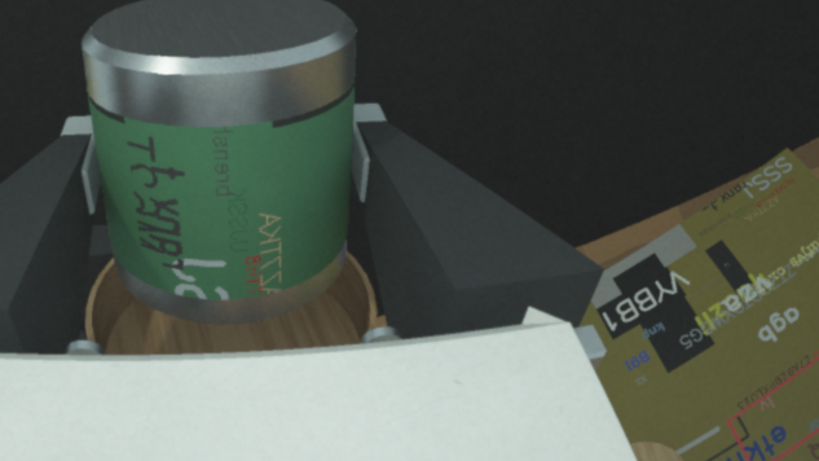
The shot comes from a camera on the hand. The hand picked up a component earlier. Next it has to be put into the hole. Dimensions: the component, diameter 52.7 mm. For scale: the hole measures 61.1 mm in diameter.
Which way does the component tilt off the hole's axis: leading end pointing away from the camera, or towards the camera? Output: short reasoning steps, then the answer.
Leading end at [230, 252]
50 mm back along its center line: [219, 41]
If it were straight, that would be at [221, 51]
The difference has a component of 12.2 px away from the camera
At about 2.15 px/mm, that's 12.2 / 2.15 = 5.7 mm
Its back end leans asin(5.7 / 50) = 7° that way, so its leading end points towards the camera
Answer: towards
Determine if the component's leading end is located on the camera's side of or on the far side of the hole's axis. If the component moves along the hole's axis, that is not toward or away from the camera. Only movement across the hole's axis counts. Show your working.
Leading end at [230, 252], hole at [230, 301]
Gap along the axis ≈ 3.9 mm
Pushed straight in, it lands at [230, 264]
Its miss has a component of 36.7 px away from the camera
Scale that way ≈ 3.13 px/mm
Offset = 36.7 / 3.13 = 11.7 mm
Answer: far side
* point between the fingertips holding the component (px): [223, 130]
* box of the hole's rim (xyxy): [92, 214, 370, 417]
